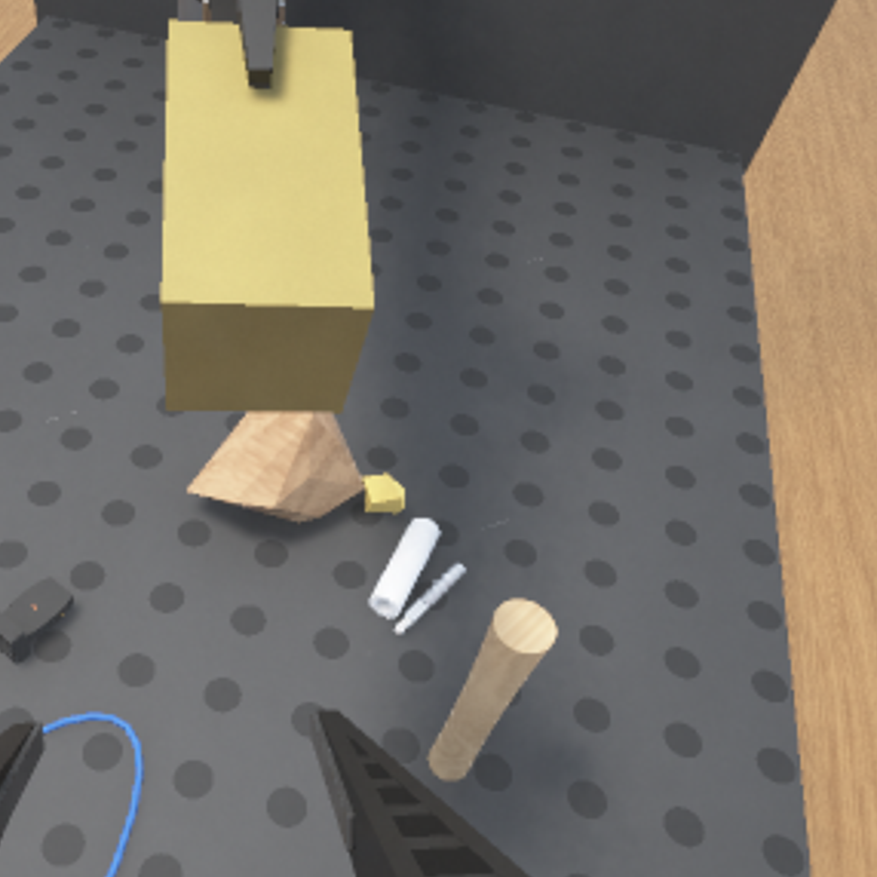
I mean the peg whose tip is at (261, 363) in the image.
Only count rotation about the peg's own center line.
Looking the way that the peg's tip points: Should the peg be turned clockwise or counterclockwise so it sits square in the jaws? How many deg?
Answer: 1.5° clockwise
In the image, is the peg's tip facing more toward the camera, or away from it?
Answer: Toward
